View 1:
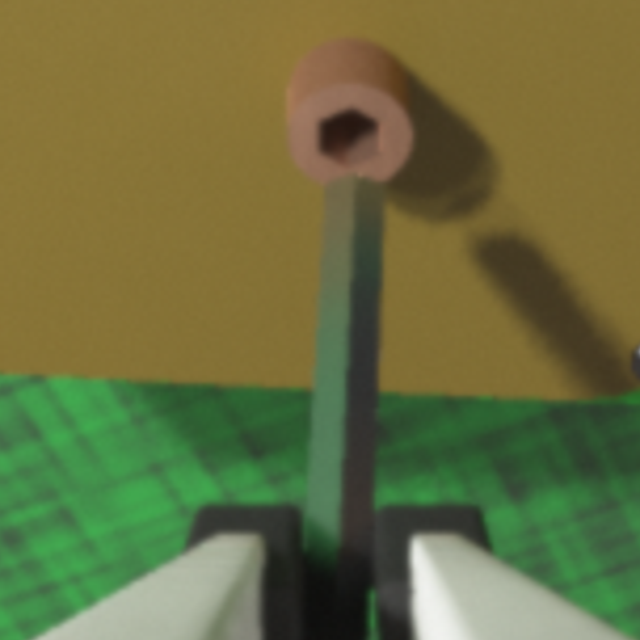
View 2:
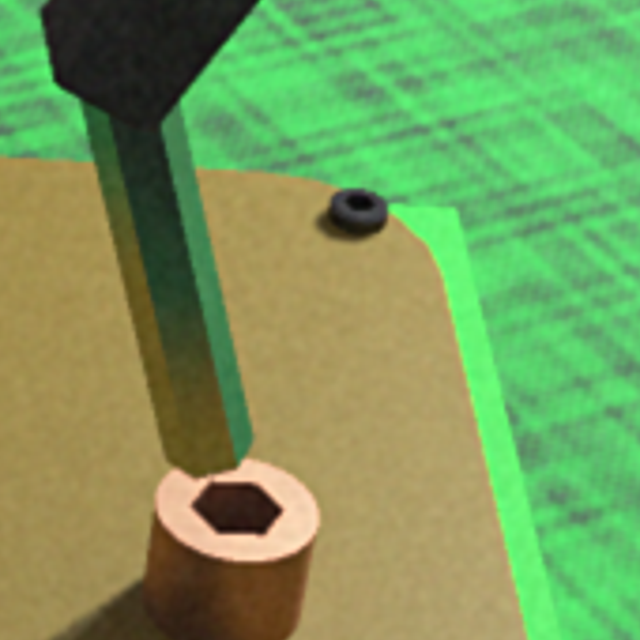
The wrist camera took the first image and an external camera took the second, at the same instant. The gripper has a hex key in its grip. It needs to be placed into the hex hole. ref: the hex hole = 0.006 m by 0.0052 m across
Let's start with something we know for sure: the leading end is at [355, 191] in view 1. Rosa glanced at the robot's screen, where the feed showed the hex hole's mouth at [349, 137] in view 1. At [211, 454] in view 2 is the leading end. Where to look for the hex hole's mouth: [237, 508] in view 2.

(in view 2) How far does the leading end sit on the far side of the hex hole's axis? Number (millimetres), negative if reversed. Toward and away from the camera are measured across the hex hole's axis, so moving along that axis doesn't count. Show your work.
View 2: leading end at [211, 454], hex hole at [237, 508]
View 1: leading end at [355, 191], hex hole at [349, 137]
Let g be the gap along the axis, d the offset away from view 2's camera, and s the offset to the right in view 2
s ≈ -2.1 mm
In view 2 it looks 2.9 mm out along the axis: 0.79 g + 0.62 d = 2.9
In view 1 it looks 0.5 mm across the axis (right is positive): -0.97 d + 0.25 s = 0.5
Solving: g = 4.5 mm, d = -1.1 mm
Answer: -1.1

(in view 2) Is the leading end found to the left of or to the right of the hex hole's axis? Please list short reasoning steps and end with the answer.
Leading end at [211, 454], hex hole at [237, 508]
Gap along the axis ≈ 4.5 mm
Pushed straight in, it lands at [201, 512]
Its miss has a component of 34.2 px left
Scale that way ≈ 16.25 px/mm
Offset = 34.2 / 16.25 = 2.1 mm
Answer: Left

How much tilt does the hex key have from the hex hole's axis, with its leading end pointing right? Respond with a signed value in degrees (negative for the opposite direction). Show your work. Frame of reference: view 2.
Leading end at [211, 454]
20 mm back along its center line: [149, 185]
If it were straight, that would be at [254, 182]
The difference has a component of 103.3 px left
At about 17.33 px/mm, that's 103.3 / 17.33 = 6.0 mm
Its tail end leans asin(6.0 / 20) = 17° that way, so its leading end points right
Answer: 17
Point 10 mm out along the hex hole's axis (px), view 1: [349, 205]
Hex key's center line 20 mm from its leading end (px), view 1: [346, 397]
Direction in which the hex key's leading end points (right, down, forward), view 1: [0.04, -0.80, 0.60]
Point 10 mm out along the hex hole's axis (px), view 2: [258, 378]
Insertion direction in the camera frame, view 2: [-0.11, 0.81, 0.57]
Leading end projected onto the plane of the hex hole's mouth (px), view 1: [355, 161]
